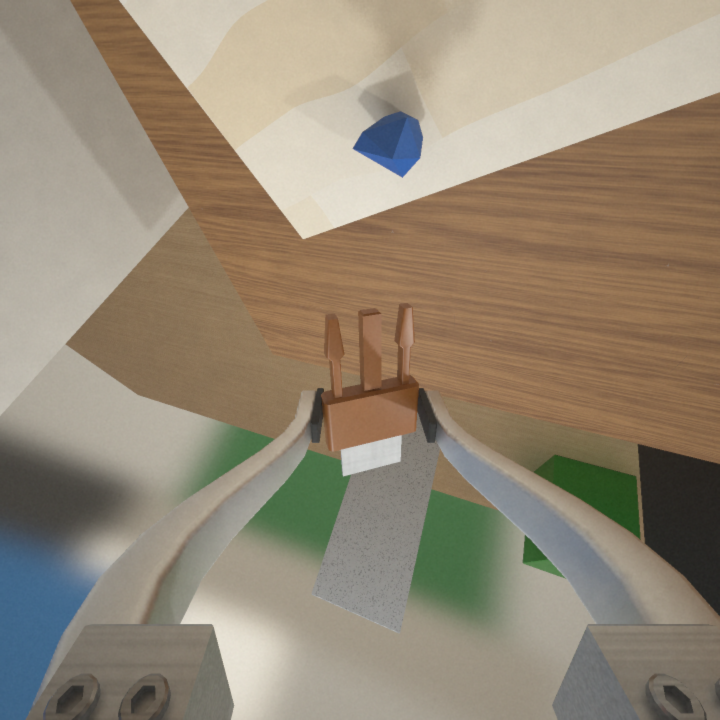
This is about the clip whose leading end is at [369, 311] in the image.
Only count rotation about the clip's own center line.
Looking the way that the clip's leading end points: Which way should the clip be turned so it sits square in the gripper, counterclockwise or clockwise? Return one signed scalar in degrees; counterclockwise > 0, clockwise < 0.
17
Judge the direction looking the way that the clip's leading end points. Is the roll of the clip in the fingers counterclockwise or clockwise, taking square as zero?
clockwise
